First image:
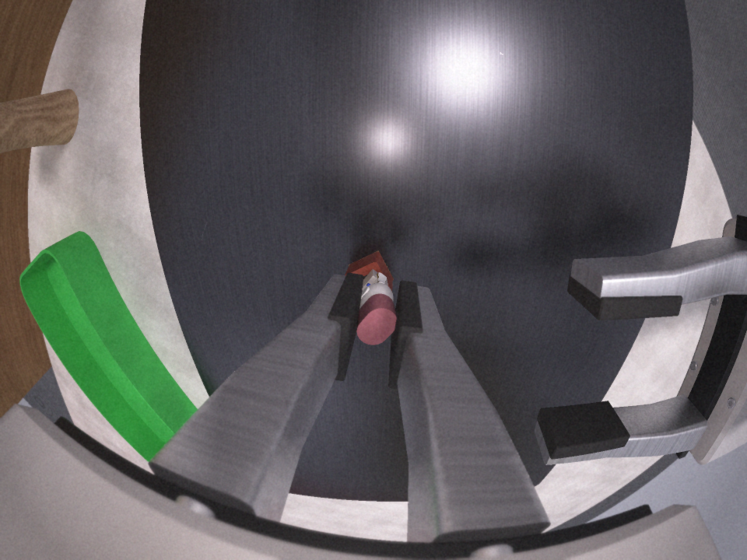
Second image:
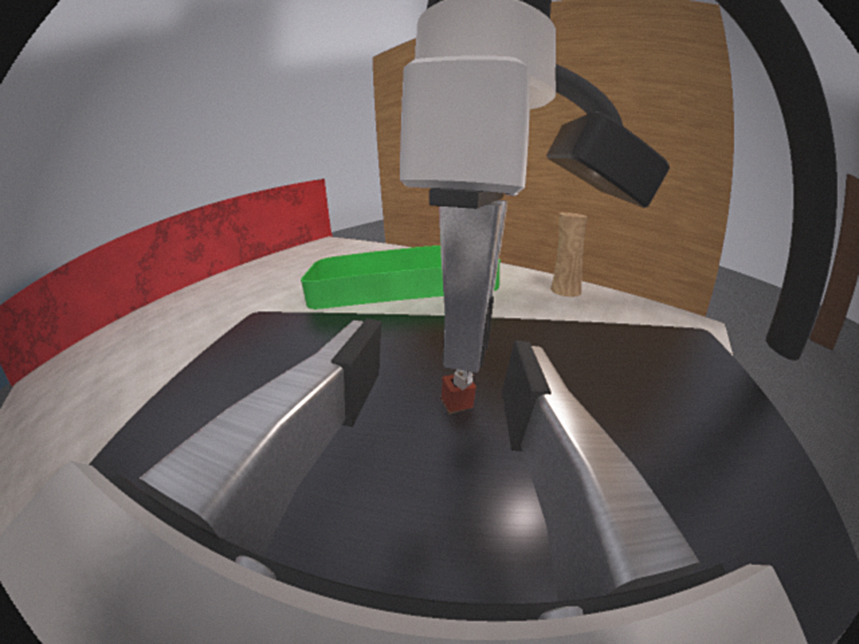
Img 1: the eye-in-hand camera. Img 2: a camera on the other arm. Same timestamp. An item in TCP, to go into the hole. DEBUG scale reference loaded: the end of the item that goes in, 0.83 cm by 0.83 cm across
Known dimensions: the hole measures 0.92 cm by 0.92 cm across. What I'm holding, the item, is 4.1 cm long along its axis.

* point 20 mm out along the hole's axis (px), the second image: [461, 355]
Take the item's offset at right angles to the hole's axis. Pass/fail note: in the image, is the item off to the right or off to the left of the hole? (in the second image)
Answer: Off to the right
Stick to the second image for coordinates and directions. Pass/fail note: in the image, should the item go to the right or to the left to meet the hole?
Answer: To the left
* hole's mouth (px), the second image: [459, 381]
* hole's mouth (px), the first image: [367, 285]
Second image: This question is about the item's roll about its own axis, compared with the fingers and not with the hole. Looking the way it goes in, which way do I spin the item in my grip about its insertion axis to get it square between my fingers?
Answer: Counterclockwise
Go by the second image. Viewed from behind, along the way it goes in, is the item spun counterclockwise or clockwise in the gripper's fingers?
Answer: clockwise
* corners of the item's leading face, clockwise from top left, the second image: [453, 383], [462, 378], [471, 384], [462, 390]
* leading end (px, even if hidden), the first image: [374, 280]
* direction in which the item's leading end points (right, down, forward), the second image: [-0.02, 0.84, 0.55]
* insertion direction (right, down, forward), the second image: [-0.05, 0.88, 0.46]
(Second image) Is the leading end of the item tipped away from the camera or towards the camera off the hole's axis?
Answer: away
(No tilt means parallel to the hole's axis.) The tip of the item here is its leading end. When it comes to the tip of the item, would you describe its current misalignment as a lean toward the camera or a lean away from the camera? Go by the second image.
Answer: Away
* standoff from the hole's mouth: 0.7 mm
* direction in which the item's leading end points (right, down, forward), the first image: [-0.02, -0.37, 0.93]
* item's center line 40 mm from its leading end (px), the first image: [376, 325]
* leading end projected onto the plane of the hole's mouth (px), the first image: [374, 280]
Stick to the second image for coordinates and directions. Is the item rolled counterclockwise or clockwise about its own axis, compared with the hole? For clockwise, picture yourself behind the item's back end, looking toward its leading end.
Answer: counterclockwise
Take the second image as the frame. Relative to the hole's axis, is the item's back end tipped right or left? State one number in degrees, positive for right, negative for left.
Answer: -1
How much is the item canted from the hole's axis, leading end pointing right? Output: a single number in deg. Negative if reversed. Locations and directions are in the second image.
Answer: 1
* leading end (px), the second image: [462, 384]
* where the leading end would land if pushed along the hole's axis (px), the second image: [462, 385]
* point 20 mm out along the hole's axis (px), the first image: [363, 304]
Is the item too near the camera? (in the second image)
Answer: Yes
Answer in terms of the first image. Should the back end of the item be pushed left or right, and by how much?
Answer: Left, 6°
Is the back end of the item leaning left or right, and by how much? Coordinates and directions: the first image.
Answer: Right, 6°
